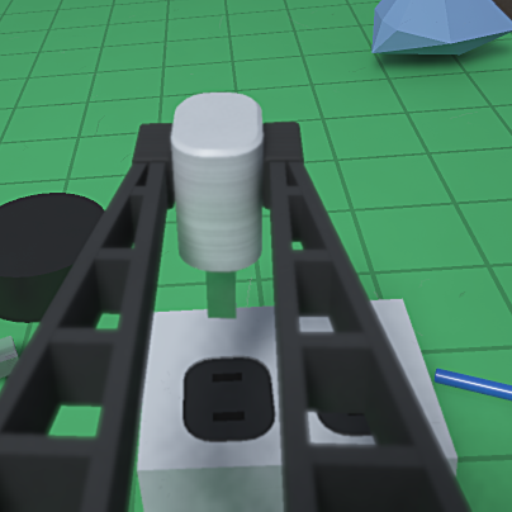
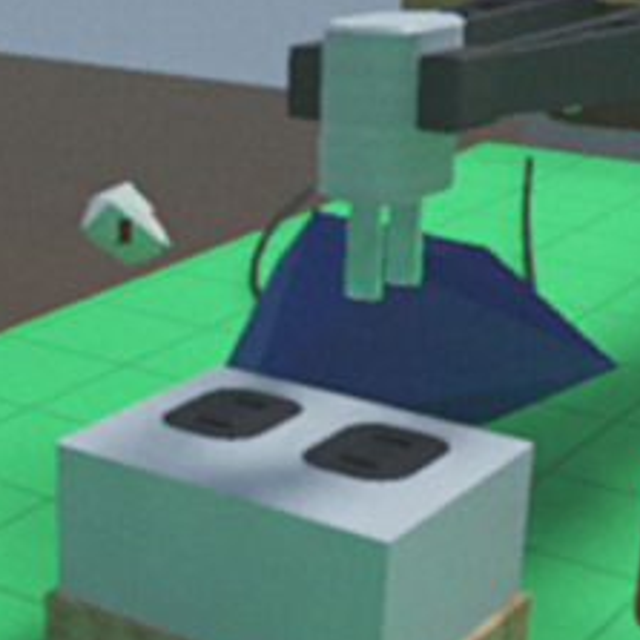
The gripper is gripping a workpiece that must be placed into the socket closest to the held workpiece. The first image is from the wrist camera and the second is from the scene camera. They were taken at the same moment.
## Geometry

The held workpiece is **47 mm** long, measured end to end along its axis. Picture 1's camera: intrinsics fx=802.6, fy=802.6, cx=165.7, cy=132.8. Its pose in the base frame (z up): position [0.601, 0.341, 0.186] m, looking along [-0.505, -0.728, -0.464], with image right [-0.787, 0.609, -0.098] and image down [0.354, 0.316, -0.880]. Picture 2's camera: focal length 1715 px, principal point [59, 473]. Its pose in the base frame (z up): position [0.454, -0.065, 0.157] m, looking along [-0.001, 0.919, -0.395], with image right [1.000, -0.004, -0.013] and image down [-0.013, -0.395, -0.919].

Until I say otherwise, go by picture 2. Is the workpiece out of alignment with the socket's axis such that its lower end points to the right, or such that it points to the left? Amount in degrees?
Right, 1 degree
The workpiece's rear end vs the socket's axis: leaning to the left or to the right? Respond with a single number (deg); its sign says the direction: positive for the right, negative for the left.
-1
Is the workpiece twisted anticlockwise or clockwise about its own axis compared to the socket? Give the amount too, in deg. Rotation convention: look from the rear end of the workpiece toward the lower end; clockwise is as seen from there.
Clockwise, 3 degrees
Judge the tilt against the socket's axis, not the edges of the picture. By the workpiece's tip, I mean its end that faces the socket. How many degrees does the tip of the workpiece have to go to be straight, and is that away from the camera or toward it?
3°, away from the camera
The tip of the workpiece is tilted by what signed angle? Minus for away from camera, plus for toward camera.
+3°
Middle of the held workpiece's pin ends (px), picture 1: [222, 297]
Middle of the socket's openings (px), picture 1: [227, 396]
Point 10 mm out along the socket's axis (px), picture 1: [225, 366]
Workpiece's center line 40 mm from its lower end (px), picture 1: [218, 148]
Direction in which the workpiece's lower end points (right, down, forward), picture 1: [0.06, 0.87, 0.50]
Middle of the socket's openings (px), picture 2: [376, 451]
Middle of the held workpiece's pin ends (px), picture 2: [382, 290]
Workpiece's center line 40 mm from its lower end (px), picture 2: [392, 60]
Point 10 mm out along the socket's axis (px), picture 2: [379, 400]
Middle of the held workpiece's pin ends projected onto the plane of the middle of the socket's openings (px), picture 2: [372, 450]
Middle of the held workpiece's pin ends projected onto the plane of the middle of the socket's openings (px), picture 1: [230, 395]
